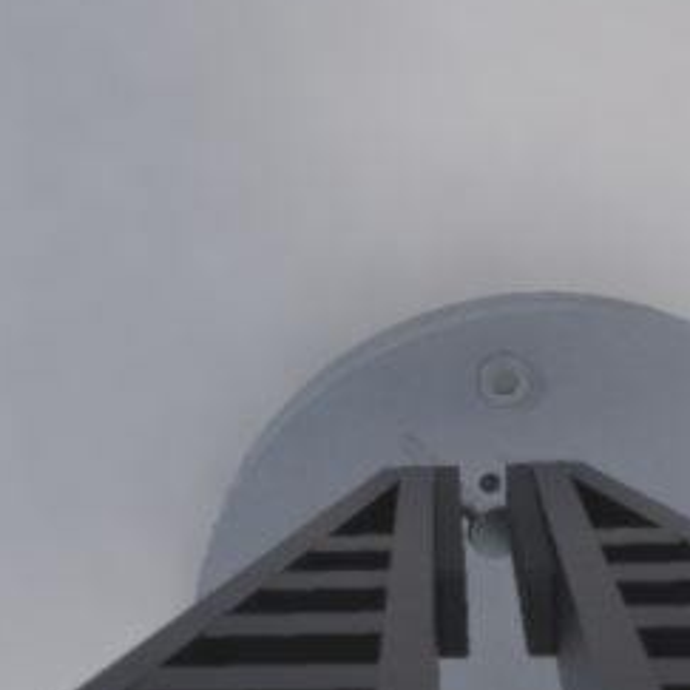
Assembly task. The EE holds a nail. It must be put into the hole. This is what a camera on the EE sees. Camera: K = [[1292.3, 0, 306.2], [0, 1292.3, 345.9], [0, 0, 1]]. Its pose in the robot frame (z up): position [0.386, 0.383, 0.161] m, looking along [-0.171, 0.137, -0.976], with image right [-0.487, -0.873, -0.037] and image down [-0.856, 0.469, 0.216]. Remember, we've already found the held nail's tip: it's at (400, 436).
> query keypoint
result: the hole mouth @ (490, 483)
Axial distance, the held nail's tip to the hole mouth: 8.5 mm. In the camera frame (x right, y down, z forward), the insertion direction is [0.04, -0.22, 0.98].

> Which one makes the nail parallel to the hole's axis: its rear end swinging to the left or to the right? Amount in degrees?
left, 14.7°
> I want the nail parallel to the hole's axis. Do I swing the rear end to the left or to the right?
left
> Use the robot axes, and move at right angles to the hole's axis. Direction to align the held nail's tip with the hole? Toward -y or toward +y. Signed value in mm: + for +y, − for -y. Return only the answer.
-5.7
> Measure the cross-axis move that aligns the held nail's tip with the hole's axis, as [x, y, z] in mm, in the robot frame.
[-12.8, -5.7, 0.0]
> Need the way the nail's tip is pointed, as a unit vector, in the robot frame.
[0.16, 0.22, -0.96]
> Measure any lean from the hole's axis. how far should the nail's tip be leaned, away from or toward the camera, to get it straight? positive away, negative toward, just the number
+5.4°
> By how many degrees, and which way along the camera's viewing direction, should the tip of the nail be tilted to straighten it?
5.4° away from the camera
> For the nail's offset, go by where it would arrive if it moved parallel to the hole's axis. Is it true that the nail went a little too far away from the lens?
No
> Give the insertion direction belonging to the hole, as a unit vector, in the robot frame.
[0.00, 0.00, -1.00]
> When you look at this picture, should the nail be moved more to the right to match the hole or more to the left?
right
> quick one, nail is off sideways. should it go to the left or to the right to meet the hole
to the right
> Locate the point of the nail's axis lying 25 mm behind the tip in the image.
(480, 516)
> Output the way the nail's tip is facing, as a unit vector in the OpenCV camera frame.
[-0.23, -0.24, 0.94]
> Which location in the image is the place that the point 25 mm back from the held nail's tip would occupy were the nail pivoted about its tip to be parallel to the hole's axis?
(409, 511)
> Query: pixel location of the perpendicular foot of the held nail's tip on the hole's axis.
(498, 507)
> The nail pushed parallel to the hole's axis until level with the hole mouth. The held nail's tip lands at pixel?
(398, 415)
